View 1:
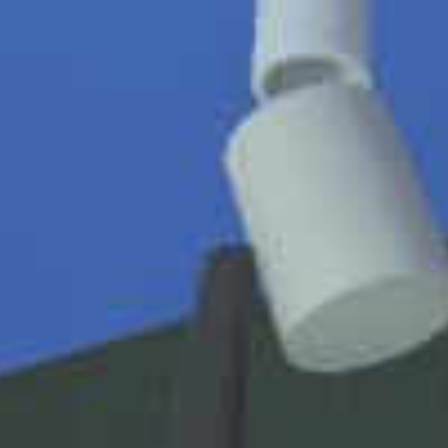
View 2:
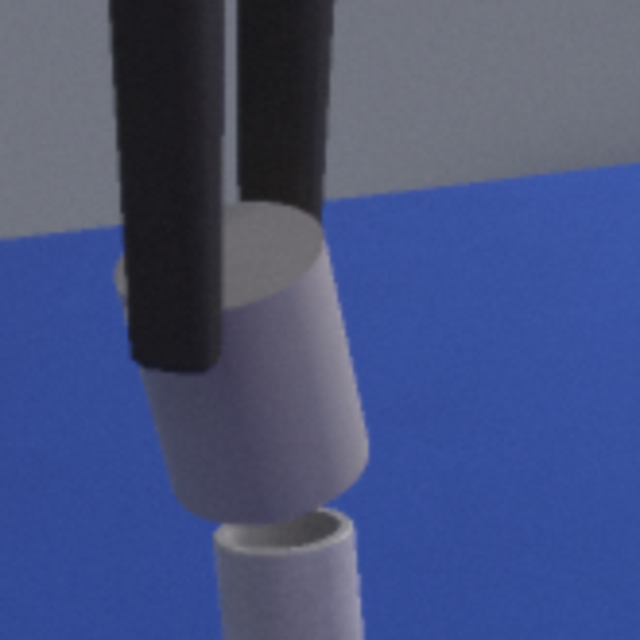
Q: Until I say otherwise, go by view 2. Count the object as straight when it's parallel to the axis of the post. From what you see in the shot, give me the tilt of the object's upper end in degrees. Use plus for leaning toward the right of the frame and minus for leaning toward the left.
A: -6.7°
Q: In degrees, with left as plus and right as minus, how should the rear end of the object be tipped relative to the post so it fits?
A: -6.7°
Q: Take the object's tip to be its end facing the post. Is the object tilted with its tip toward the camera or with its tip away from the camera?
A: It's tilted 16.9° with its tip away from the camera.
